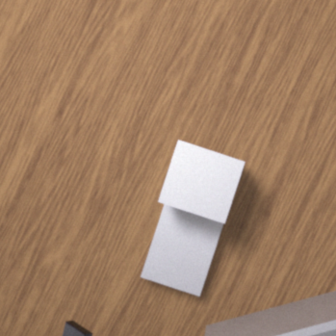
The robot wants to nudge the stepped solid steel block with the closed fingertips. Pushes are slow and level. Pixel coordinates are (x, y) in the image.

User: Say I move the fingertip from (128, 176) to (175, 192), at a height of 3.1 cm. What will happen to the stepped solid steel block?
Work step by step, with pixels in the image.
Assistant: In the image, it goes mostly right.
The center of mass is at (198, 199).
The push's line passes through the center of mass.
Pushing right, through the center of mass, slides it with almost no turn.
Answer: It slides along with almost no turn.
